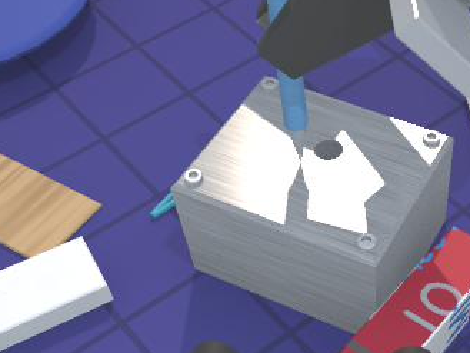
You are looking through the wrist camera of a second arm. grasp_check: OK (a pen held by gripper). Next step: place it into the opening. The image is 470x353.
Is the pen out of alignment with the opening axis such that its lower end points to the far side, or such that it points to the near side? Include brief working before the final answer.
If it were straight, the pen would be seen about 45° from end-on
It's seen about 49° from end-on
Its top leans 49 - 45 = 4° to the far side, so its lower end points to the near side
Answer: Near side
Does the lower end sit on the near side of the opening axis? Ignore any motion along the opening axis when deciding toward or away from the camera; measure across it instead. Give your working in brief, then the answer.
Lower end at (300, 161), opening at (328, 149)
Gap along the axis ≈ 0.2 mm
Pushed straight in, it lands at (301, 161)
Its miss has a component of 9.8 px to the near side
Scale that way ≈ 2.31 px/mm
Offset = 9.8 / 2.31 = 4.2 mm
Answer: Yes
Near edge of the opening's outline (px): (329, 159)
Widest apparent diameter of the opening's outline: 28 px
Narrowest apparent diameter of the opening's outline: 20 px
